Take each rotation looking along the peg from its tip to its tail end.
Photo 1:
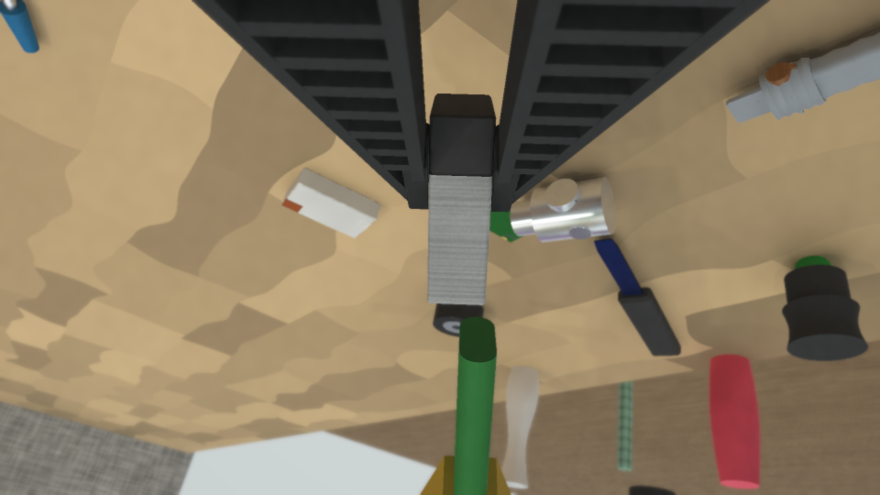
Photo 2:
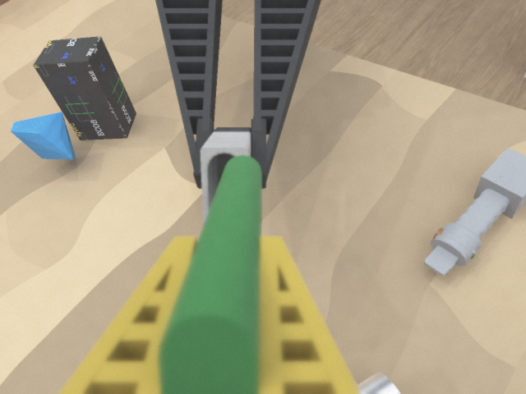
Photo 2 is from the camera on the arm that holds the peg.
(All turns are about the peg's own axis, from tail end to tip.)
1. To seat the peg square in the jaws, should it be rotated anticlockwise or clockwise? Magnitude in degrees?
0.0°
